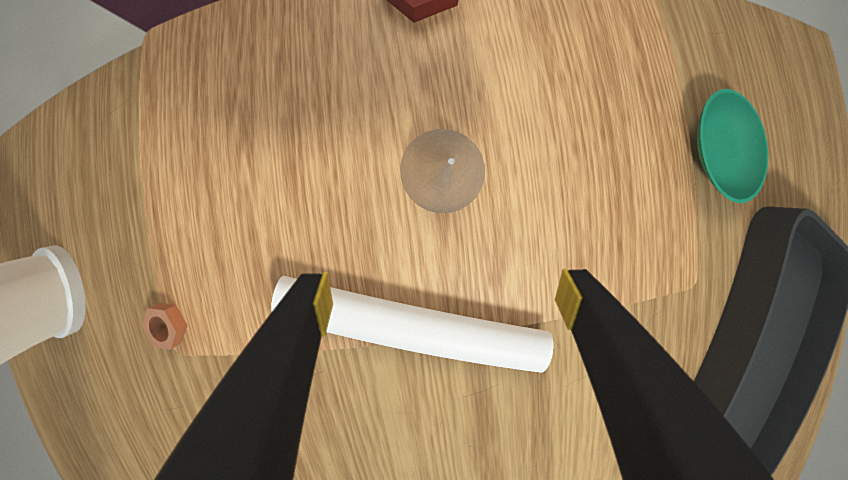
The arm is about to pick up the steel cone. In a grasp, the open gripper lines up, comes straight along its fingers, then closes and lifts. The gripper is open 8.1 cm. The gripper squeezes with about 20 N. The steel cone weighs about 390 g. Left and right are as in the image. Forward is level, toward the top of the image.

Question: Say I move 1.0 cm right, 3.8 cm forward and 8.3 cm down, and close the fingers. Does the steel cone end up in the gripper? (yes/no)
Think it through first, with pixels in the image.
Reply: Open fingertips: [381, 186] and [523, 186]
Their height above the table: 3.2 cm
Way in: clear.
The fingers overlap it by 0.8 cm from their tips.
They meet a corner or a slope.
That's too steep for friction to hold.
Answer: no

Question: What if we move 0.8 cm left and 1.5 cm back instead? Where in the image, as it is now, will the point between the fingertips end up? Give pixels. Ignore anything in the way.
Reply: [424, 327]

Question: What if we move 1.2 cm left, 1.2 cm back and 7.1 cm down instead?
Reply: [413, 279]

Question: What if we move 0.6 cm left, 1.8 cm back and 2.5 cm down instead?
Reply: [426, 316]

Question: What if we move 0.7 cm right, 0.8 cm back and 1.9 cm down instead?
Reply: [460, 297]
